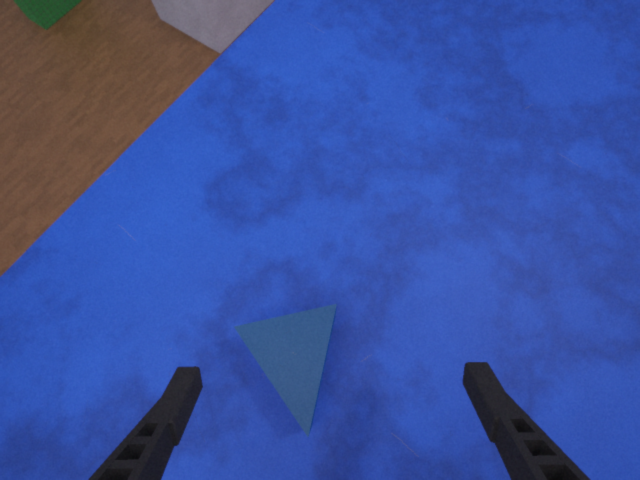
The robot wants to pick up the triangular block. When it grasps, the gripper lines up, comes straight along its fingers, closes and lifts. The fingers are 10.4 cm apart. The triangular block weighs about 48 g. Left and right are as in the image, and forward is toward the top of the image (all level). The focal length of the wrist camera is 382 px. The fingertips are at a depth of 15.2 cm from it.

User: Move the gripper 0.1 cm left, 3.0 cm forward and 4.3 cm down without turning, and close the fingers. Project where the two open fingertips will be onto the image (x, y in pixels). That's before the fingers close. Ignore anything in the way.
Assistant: (231, 317) and (427, 314)

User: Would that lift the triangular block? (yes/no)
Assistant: yes

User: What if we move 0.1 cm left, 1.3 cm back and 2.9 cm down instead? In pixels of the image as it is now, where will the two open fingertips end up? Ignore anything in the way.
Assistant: (217, 405) and (444, 402)

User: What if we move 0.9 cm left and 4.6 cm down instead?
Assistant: (212, 376) and (415, 373)
